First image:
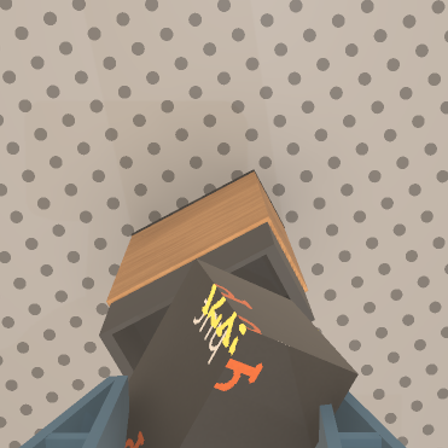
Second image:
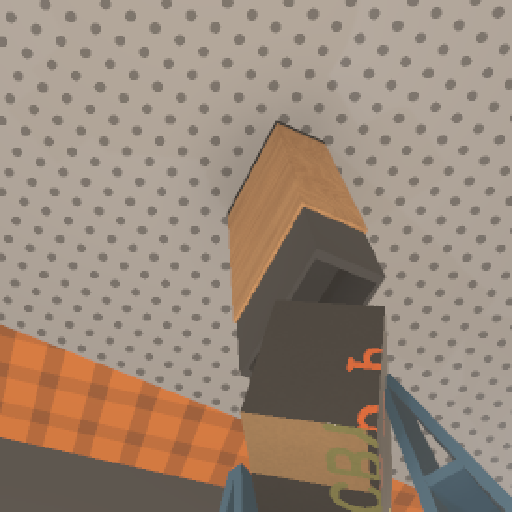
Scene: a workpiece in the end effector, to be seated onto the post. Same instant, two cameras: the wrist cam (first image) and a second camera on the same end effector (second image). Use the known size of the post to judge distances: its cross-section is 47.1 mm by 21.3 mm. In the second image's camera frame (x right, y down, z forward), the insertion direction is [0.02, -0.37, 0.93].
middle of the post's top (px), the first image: (207, 327)
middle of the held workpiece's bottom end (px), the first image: (187, 381)
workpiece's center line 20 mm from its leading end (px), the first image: (213, 433)
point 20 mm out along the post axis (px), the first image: (207, 358)
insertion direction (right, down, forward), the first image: [-0.04, -0.21, 0.98]
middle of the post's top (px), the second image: (310, 328)
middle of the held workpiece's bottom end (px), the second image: (336, 387)
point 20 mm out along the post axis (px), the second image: (322, 378)
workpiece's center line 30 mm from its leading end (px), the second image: (319, 502)
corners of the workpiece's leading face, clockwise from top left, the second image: (275, 298), (385, 305), (392, 468), (296, 453)
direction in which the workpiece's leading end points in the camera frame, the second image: [0.31, -0.42, 0.85]
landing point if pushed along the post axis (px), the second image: (317, 315)
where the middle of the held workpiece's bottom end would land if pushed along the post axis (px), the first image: (190, 336)
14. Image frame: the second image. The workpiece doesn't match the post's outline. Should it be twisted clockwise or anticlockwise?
clockwise
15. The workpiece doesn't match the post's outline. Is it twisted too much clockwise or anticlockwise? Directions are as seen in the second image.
anticlockwise
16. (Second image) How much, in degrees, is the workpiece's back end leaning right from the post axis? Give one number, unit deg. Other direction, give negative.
-17.1
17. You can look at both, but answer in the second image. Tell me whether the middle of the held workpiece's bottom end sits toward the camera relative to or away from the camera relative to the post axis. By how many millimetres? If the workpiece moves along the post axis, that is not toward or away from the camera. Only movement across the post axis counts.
toward, 4 mm
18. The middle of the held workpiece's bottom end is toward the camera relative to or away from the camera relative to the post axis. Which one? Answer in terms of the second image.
toward
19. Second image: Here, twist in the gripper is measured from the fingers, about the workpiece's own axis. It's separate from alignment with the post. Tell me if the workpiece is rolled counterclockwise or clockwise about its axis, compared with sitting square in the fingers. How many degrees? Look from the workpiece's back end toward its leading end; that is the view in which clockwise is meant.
clockwise, 30.9°
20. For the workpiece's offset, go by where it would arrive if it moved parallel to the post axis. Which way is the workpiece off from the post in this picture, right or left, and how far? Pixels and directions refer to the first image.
Left, 4 mm
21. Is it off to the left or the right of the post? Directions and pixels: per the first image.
left
